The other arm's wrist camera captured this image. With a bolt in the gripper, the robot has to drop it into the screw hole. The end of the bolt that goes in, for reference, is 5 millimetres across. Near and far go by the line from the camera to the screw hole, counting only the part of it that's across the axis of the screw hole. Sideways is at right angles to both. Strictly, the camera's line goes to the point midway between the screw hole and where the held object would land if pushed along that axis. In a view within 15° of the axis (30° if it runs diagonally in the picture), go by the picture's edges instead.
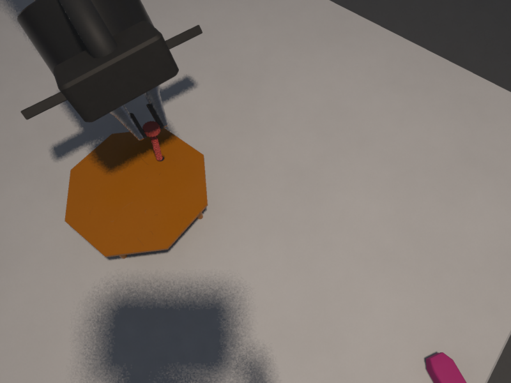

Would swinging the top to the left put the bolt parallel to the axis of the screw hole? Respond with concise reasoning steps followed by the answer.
Leading end at [159, 158]
30 mm back along its center line: [152, 132]
If it were straight, that would be at [149, 136]
The difference has a component of 4.5 px to the right
At about 1.4 px/mm, that's 4.5 / 1.4 = 3.2 mm
Its top leans asin(3.2 / 30) = 6° that way, so its leading end points to the left
Final answer: Yes
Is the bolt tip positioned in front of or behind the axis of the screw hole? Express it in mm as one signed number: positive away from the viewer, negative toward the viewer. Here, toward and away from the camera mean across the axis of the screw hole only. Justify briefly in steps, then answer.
Leading end at [159, 158], screw hole at [160, 157]
Gap along the axis ≈ 0.5 mm
Pushed straight in, it lands at [159, 158]
Its miss has a component of 0.4 px toward the viewer
Scale that way ≈ 1.04 px/mm
Offset = 0.4 / 1.04 = 0.4 mm
Final answer: -0.4
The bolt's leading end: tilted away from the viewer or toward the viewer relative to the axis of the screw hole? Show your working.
If it were straight, the bolt would be seen about 34° from end-on
It's seen about 41° from end-on
Its top leans 41 - 34 = 7° away from the viewer, so its leading end points toward the viewer
Final answer: Toward
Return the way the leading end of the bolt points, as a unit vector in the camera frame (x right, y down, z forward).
[-0.04, 0.58, 0.82]
